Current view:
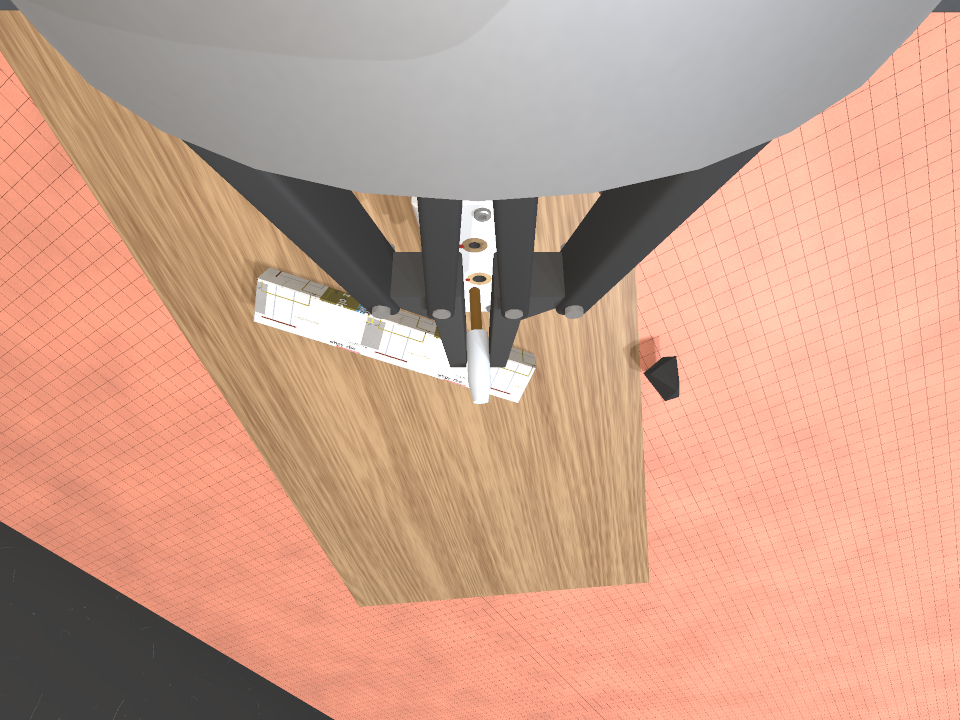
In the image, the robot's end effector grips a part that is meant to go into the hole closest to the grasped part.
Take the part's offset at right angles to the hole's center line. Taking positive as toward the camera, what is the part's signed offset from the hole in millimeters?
-2 mm

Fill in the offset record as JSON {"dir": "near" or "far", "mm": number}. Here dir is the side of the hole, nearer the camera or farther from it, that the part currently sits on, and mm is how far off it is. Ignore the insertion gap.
{"dir": "far", "mm": 2}

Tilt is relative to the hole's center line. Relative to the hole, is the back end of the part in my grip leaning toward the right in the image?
Yes

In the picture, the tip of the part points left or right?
left

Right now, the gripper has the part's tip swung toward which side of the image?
Left
